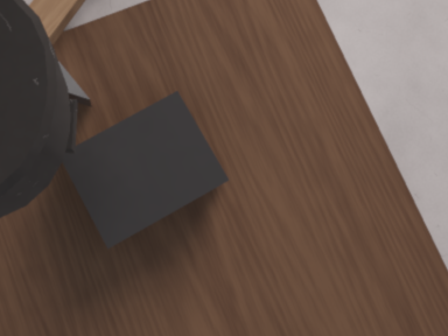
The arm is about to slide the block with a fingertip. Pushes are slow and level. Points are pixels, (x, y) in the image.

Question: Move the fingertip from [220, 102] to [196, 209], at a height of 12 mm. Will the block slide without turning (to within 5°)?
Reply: No
